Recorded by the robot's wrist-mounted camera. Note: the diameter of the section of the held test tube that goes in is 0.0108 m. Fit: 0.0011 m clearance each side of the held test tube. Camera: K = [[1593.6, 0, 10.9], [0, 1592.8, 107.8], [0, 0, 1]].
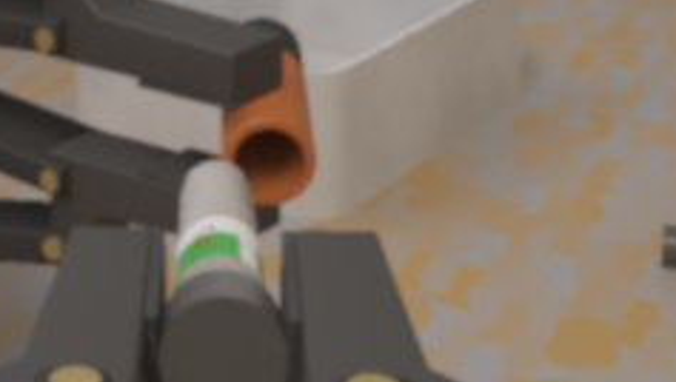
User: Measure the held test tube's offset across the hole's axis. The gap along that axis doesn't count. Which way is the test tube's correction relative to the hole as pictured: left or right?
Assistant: Right

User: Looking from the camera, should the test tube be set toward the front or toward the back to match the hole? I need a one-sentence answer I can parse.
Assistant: It should be set toward the back.

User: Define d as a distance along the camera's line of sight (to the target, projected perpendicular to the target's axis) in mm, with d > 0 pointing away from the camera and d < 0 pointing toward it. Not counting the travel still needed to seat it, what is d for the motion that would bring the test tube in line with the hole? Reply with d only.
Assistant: 8.1

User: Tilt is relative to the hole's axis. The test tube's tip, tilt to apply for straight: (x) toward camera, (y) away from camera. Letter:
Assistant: x

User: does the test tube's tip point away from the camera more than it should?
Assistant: yes
